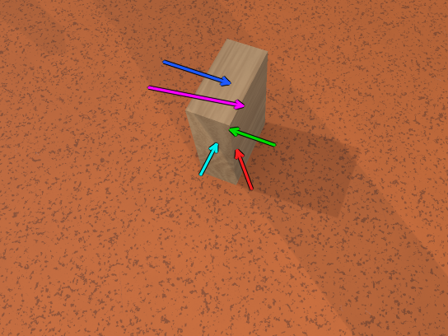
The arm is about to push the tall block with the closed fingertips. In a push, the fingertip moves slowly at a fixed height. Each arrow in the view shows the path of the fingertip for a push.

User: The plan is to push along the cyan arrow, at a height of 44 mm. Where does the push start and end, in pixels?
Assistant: From (200, 174) to (216, 144)

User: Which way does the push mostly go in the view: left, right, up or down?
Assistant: up

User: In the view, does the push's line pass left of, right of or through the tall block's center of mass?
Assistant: Through it

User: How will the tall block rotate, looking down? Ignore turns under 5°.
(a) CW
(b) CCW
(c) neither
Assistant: c
